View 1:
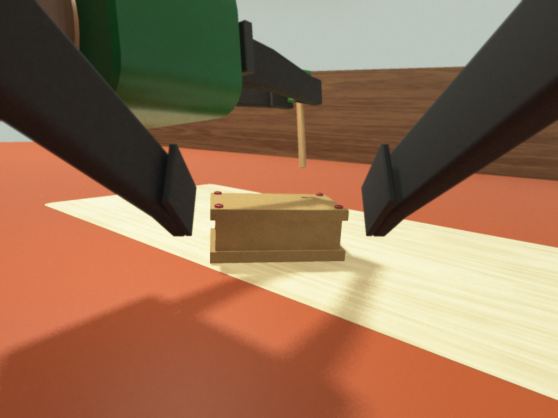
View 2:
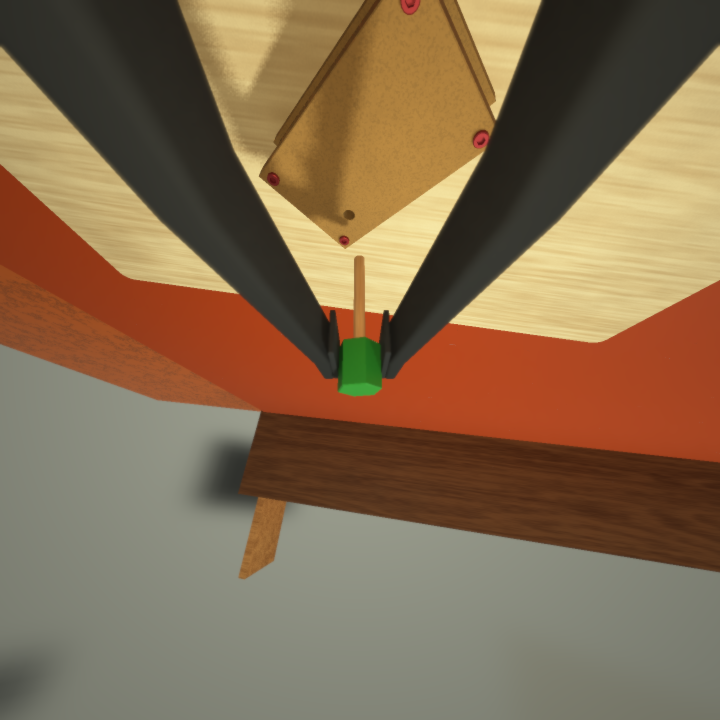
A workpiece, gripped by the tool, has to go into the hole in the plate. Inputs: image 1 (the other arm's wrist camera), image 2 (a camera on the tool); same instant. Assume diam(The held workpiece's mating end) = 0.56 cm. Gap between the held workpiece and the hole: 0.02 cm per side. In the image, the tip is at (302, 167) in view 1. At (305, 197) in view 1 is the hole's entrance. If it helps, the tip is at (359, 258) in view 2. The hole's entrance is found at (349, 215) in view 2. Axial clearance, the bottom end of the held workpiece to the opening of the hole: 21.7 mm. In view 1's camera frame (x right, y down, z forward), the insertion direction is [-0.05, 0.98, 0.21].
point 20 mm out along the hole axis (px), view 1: (306, 171)
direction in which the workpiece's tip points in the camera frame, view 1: [0.05, 0.99, 0.13]
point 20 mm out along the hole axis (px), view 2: (343, 242)
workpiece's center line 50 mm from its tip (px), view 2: (359, 342)
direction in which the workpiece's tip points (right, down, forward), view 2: [0.00, -0.92, 0.39]
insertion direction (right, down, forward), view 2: [0.13, -0.91, 0.40]
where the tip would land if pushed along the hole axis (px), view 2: (364, 229)
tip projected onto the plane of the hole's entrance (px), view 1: (301, 194)

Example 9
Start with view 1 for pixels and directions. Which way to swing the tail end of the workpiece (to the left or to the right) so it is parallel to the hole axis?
right

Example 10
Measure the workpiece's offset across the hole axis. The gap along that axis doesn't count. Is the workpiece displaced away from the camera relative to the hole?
Yes

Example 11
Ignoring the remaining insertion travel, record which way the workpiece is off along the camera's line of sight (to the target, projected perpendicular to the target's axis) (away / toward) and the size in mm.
Away, 11.1 mm

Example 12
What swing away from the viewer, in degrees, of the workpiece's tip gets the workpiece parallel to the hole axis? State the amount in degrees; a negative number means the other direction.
5

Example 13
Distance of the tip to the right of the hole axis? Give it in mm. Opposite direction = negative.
-3.3

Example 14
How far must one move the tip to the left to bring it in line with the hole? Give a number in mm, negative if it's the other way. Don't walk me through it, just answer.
-3.3

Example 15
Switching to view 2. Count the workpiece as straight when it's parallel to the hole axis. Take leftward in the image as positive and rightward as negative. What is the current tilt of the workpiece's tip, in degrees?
8°

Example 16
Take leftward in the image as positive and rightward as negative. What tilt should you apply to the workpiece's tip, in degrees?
-8°
